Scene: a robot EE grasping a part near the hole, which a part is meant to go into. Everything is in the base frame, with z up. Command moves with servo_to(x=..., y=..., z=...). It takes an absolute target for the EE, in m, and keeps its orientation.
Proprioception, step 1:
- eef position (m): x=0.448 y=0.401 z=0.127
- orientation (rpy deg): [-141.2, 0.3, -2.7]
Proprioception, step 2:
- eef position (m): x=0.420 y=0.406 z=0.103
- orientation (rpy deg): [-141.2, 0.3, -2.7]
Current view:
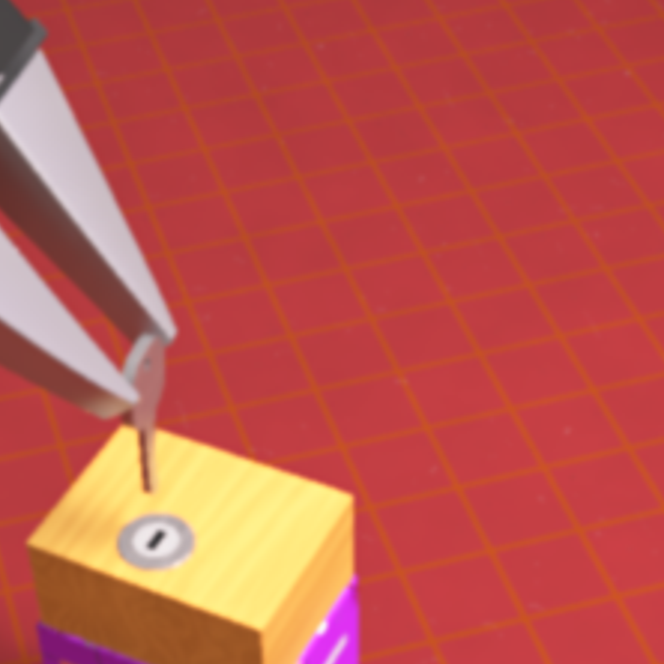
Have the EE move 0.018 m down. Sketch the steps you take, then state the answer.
Now at x=0.420 y=0.406 z=0.103
Move by x=0.000 y=0.000 z=-0.018
x: 0.420 + 0.000 = 0.420
y: 0.406 + 0.000 = 0.406
z: 0.103 - 0.018 = 0.085
Final answer: servo_to(x=0.420, y=0.406, z=0.085)
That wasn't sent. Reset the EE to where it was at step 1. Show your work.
Now at x=0.420 y=0.406 z=0.103
Move by x=0.028 y=-0.005 z=0.024
x: 0.420 + 0.028 = 0.448
y: 0.406 - 0.005 = 0.401
z: 0.103 + 0.024 = 0.127
Final answer: servo_to(x=0.448, y=0.401, z=0.127)
